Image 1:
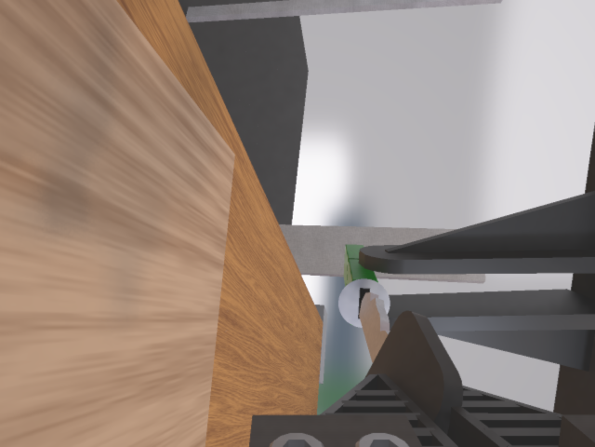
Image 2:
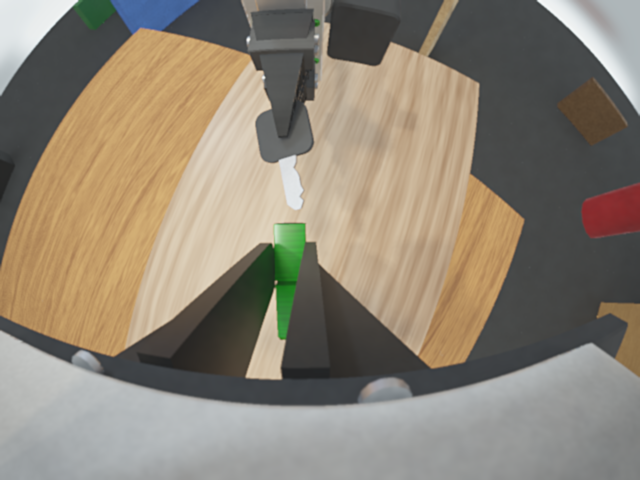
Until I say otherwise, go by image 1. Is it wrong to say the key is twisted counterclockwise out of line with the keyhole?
Yes

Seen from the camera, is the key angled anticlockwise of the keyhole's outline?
No

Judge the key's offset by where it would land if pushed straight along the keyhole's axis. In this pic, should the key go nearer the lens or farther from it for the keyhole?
Farther

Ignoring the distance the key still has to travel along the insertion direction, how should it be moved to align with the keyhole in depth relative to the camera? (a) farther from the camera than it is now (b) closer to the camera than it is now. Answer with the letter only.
a

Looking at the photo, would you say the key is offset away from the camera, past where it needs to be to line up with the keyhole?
No

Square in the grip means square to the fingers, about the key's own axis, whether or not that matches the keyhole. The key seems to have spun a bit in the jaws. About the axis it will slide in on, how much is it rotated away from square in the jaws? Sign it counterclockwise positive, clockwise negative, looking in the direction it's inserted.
-18.9°

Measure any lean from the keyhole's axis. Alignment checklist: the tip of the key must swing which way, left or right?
right

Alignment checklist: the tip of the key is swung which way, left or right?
left

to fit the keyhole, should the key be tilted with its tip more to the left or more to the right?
right

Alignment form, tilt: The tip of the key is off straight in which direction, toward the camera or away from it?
The tip is off straight by 11.4° toward the camera.

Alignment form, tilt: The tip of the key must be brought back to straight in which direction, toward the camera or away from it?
The tip must be brought back 11.4° away from the camera.

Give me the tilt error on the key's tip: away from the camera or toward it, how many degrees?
Toward the camera, 11.4°

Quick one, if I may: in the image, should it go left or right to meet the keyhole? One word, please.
left

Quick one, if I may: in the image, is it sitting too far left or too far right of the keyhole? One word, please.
right

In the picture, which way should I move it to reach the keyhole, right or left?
left
